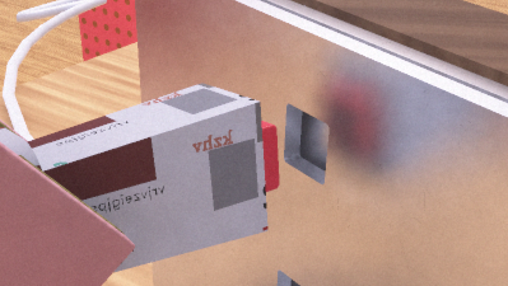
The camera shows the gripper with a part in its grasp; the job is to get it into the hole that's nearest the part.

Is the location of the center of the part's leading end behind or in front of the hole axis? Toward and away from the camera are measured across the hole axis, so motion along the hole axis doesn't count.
Behind

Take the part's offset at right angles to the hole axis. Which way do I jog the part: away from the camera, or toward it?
toward

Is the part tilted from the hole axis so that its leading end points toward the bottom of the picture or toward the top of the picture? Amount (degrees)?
0 degrees

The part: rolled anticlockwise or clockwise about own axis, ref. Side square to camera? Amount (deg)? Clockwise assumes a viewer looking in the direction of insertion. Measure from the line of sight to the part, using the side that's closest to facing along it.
23 degrees clockwise

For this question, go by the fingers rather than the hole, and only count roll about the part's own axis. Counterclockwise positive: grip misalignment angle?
+11°

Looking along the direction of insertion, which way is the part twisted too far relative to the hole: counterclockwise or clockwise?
counterclockwise

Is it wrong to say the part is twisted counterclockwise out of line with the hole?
No

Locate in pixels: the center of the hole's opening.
[305, 144]

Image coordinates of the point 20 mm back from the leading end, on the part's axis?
[168, 176]

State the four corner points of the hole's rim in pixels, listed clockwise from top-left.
[286, 102], [329, 125], [324, 186], [283, 161]

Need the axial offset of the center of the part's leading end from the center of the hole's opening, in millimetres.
10.2

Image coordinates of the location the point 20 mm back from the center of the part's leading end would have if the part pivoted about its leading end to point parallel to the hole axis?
[168, 176]

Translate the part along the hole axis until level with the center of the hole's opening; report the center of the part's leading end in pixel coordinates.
[300, 136]

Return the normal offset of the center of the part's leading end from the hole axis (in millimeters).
1.9
